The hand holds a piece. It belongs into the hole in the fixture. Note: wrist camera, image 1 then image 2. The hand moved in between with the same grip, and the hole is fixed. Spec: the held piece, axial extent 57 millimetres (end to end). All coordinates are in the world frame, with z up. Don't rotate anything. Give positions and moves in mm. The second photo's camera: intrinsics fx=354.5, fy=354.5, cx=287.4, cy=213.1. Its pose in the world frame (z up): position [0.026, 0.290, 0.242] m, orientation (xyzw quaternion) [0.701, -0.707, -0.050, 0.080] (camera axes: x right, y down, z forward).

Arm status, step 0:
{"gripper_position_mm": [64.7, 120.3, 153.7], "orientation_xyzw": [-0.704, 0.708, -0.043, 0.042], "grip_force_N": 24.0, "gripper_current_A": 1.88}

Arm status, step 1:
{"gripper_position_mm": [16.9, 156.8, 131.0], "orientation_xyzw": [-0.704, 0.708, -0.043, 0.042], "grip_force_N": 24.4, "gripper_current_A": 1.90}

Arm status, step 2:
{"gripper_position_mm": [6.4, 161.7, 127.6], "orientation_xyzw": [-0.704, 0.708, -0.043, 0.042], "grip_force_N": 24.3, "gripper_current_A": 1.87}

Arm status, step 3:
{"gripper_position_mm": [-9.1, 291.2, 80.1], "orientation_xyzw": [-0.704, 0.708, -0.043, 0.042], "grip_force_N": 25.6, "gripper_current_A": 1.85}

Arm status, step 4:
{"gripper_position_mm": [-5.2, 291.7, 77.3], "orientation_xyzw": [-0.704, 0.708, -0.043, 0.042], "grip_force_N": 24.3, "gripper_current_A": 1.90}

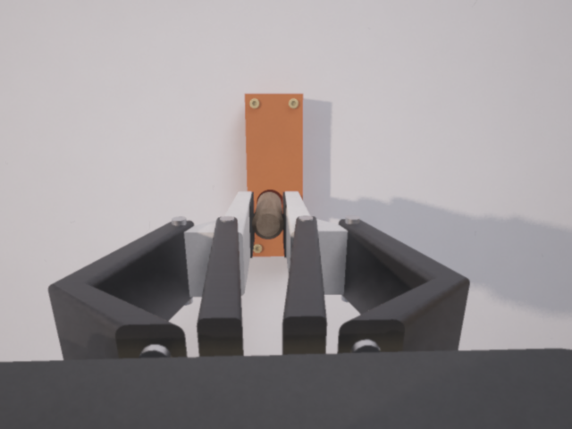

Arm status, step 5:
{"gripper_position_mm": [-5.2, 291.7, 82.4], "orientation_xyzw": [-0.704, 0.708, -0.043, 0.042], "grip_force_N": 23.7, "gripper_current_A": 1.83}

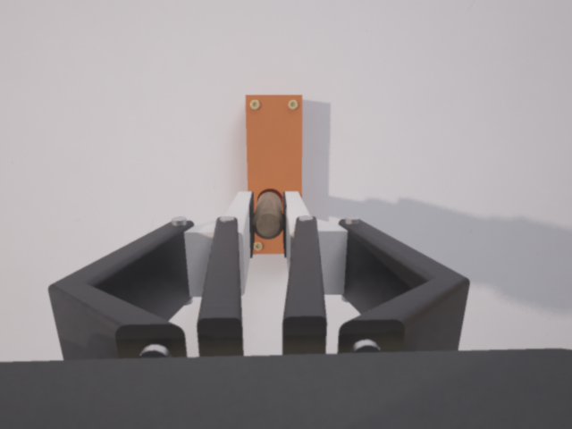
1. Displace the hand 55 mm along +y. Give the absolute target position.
[-5.2, 346.7, 82.4]
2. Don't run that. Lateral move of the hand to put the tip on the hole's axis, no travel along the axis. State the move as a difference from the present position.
[-1.2, -0.4, 0.0]
